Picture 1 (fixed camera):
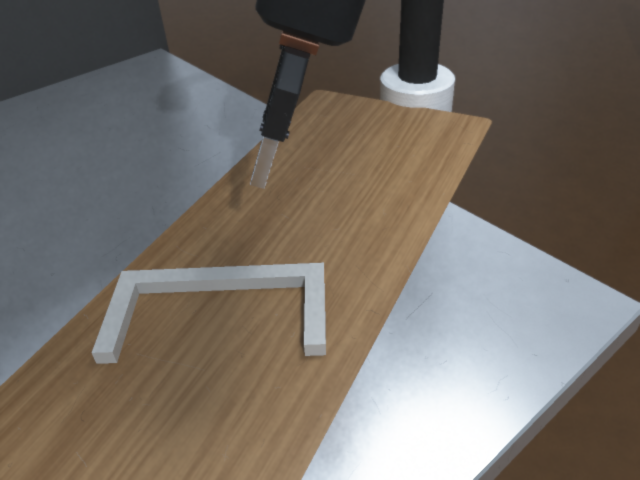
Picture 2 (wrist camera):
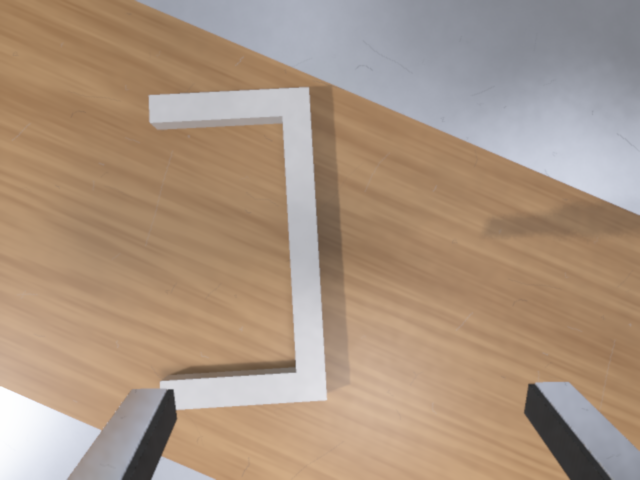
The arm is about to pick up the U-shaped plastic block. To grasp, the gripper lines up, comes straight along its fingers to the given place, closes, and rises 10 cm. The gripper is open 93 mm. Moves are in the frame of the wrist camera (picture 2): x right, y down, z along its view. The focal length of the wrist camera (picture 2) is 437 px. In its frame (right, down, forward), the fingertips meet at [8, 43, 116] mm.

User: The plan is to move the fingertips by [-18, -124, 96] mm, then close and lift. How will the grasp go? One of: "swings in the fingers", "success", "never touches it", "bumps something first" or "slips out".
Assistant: never touches it

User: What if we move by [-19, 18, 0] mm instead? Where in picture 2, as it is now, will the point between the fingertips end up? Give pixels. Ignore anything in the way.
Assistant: [281, 466]

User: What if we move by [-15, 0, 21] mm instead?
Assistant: [300, 374]
